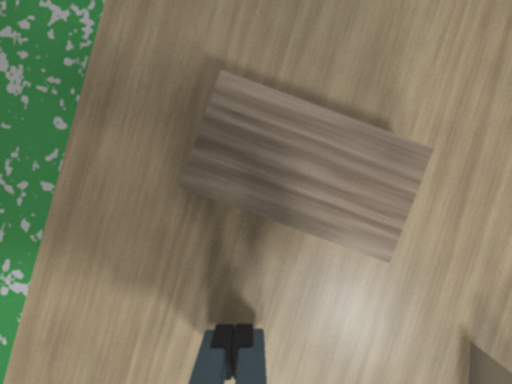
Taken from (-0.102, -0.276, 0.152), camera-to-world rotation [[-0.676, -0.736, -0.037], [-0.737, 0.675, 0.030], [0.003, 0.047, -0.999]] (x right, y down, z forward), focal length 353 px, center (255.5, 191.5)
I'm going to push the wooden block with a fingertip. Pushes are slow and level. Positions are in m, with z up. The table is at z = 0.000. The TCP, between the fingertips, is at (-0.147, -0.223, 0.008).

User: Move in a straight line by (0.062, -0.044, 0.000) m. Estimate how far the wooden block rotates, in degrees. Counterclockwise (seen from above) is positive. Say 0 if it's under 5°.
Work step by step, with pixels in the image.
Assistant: The push goes from (234, 339) to (211, 159).
In the image, it goes mostly up.
The center of mass is at (301, 168).
The push's line passes left of the center of mass.
Pushing up, left of the center of mass, turns it clockwise.
Answer: -26

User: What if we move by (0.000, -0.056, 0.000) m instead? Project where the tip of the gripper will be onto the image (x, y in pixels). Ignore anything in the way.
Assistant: (333, 250)

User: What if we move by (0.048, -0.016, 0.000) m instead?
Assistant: (183, 230)
